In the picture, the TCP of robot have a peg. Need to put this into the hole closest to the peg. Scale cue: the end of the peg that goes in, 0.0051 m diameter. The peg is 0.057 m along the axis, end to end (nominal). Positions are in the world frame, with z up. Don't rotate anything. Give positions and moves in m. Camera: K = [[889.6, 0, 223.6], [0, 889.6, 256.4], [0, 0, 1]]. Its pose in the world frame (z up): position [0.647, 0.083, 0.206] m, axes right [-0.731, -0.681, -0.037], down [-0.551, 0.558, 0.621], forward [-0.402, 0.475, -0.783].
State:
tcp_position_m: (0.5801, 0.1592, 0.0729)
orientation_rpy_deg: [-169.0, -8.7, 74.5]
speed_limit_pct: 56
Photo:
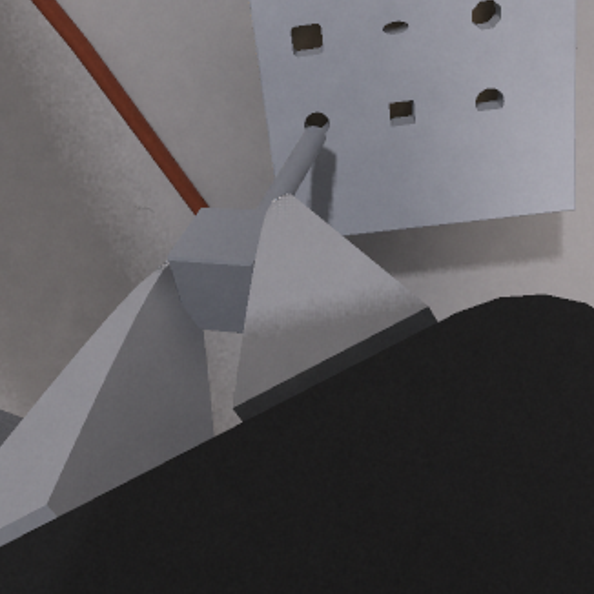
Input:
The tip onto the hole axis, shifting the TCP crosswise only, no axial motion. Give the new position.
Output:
(0.5792, 0.1594, 0.0731)
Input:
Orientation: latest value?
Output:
[-169.0, -8.7, 74.5]
